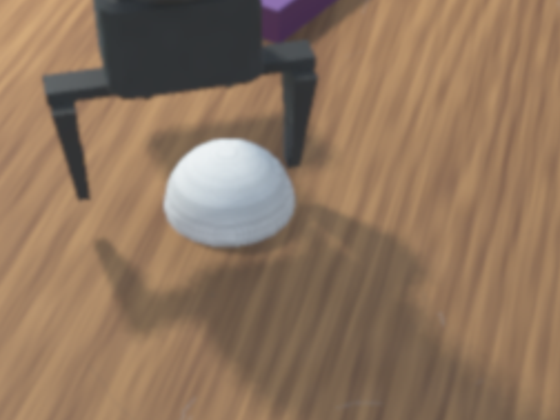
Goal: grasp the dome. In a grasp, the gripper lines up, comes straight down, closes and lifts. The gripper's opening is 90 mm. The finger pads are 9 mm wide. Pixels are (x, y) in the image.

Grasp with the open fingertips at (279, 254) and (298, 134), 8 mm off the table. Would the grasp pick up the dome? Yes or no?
No
